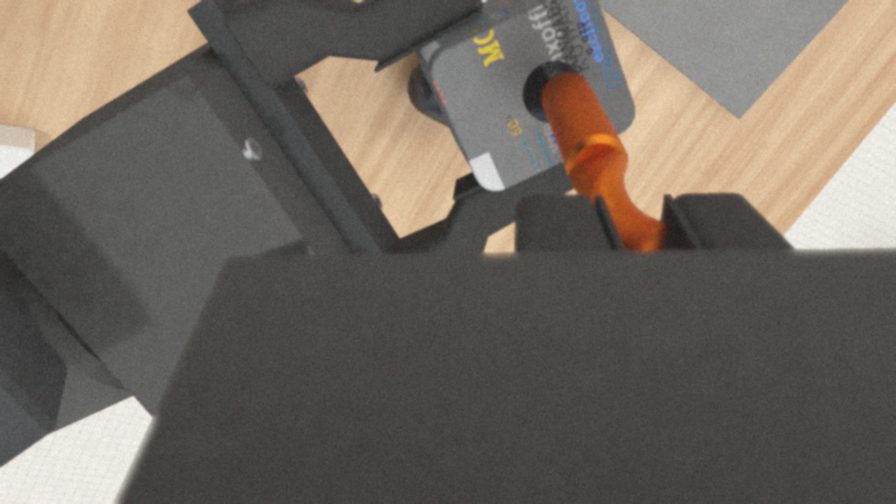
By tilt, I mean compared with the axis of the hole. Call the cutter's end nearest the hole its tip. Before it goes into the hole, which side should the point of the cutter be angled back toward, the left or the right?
It should be angled back toward the left.
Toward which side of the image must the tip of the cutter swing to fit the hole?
Left
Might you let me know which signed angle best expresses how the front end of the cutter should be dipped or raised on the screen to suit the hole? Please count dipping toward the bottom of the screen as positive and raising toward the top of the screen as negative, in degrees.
+5°
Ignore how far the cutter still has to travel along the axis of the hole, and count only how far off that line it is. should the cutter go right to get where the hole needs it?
no
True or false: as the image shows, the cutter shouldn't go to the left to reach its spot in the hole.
False
